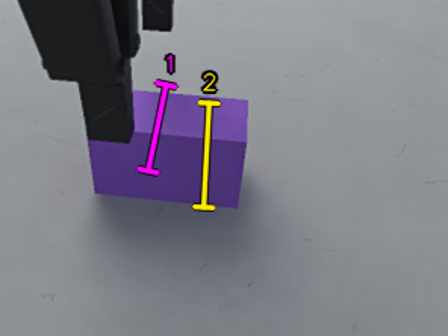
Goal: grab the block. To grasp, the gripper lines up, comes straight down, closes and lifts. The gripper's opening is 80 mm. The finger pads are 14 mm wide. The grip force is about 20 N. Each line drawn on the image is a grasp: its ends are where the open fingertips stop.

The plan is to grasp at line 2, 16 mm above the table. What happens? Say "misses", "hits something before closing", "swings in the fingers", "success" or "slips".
success
